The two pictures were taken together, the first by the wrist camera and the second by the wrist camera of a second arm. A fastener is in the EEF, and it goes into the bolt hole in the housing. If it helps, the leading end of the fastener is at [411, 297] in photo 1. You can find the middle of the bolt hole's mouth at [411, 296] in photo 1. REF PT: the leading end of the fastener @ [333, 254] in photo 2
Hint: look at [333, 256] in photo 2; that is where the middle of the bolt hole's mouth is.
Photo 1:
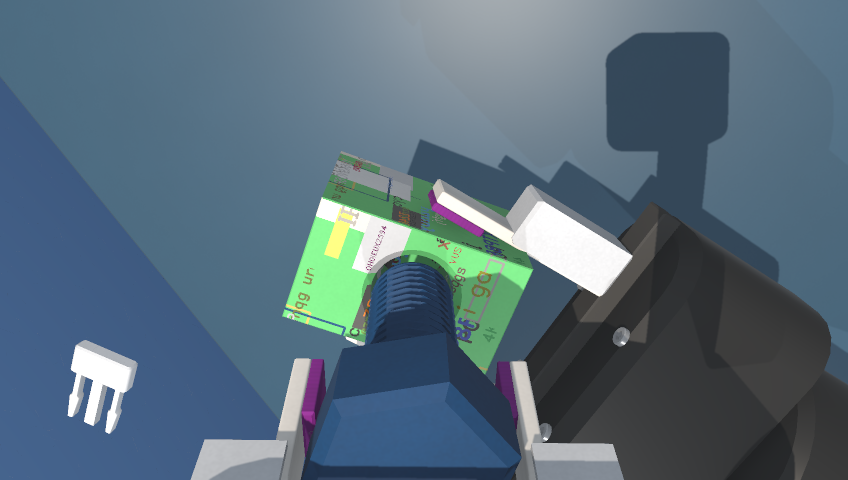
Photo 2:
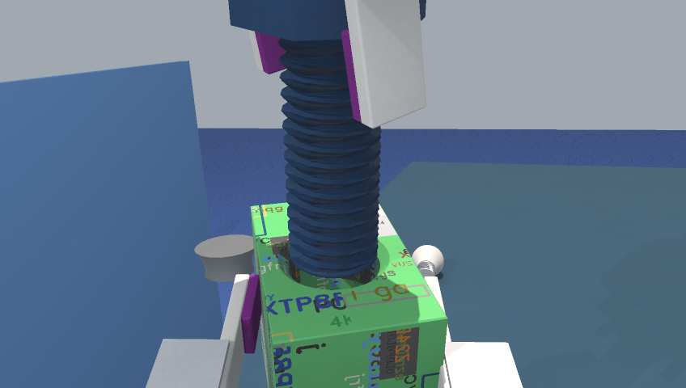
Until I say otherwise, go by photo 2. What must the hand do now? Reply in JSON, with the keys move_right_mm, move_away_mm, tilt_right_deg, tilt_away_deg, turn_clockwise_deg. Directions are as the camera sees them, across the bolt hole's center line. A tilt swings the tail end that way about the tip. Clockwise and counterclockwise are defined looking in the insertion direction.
{"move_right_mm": 0.0, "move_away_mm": 0.0, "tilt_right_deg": 0, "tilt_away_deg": 0, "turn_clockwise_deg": 0}

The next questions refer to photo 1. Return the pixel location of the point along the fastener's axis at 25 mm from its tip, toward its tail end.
[411, 347]

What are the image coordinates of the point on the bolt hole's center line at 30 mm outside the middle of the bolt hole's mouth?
[410, 358]

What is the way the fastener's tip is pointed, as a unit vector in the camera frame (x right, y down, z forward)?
[-0.01, -0.35, 0.94]

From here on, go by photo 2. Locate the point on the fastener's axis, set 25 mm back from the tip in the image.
[332, 149]

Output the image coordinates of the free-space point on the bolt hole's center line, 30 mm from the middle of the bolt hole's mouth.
[332, 128]

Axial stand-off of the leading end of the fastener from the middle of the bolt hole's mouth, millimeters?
0.5 mm

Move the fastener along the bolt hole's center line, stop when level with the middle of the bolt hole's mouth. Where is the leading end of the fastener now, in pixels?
[333, 256]

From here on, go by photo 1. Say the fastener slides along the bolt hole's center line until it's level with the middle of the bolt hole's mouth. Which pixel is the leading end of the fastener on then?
[411, 296]
